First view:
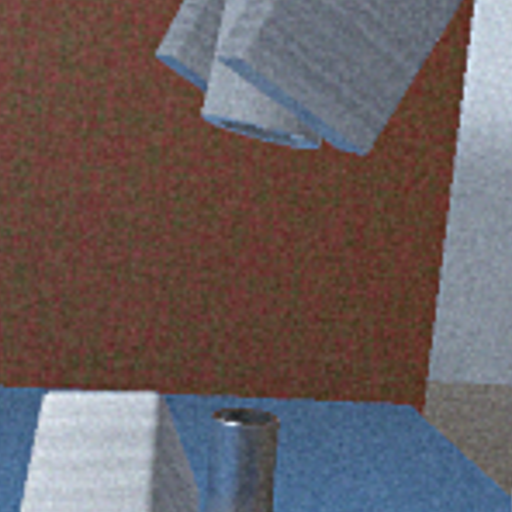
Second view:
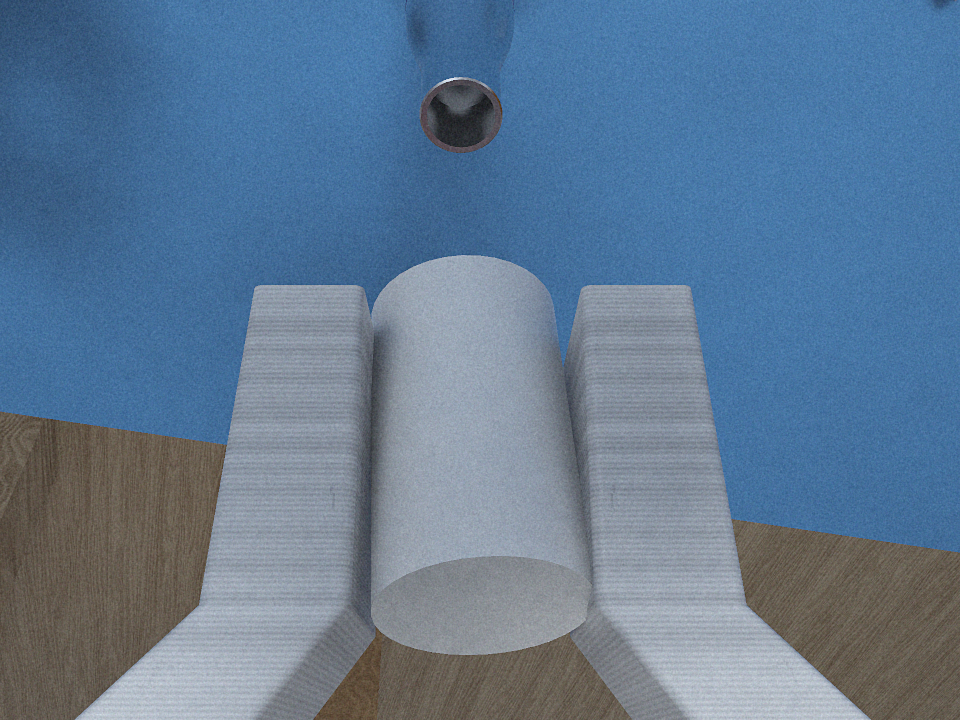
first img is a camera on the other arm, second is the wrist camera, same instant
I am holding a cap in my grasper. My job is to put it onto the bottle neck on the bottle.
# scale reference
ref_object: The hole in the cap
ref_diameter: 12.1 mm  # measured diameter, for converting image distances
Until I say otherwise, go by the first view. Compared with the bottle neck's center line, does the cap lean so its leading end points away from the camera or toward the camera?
Toward
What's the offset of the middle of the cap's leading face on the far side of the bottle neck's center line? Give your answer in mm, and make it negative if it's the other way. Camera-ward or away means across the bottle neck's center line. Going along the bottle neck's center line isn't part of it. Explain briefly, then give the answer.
The first view: leading end at [260, 133], bottle neck at [246, 416]
The second view: leading end at [462, 317], bottle neck at [461, 116]
Let g be the gap along the axis, d the offset away from the first view's camera, and s the offset to the right in the first view
s ≈ -0.9 mm
In the first view it looks 39.2 mm out along the axis: 0.97 g + 0.25 d = 39.2
In the second view it looks -0.1 mm across the axis (right is positive): 0.92 d - 0.38 s = -0.1
Solving: g = 40.5 mm, d = -0.5 mm
=> -0.5
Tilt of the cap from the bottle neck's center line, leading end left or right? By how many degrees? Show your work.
Leading end at [260, 133]
10 mm back along its center line: [277, 59]
If it were straight, that would be at [266, 56]
The difference has a component of 10.9 px right
At about 7.37 px/mm, that's 10.9 / 7.37 = 1.5 mm
Its back end leans asin(1.5 / 10) = 9° that way, so its leading end points left
=> Left, 9°
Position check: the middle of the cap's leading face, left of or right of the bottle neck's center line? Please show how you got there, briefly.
Leading end at [260, 133], bottle neck at [246, 416]
Gap along the axis ≈ 40.6 mm
Pushed straight on, it lands at [239, 416]
Its miss has a component of 6.3 px left
Scale that way ≈ 6.73 px/mm
Offset = 6.3 / 6.73 = 0.9 mm
=> Left
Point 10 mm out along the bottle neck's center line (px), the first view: [251, 350]
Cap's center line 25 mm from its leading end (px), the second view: [480, 562]
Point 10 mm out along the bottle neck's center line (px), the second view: [461, 158]
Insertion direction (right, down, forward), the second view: [-0.01, -0.66, 0.75]
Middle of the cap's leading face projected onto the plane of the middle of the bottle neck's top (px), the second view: [460, 109]
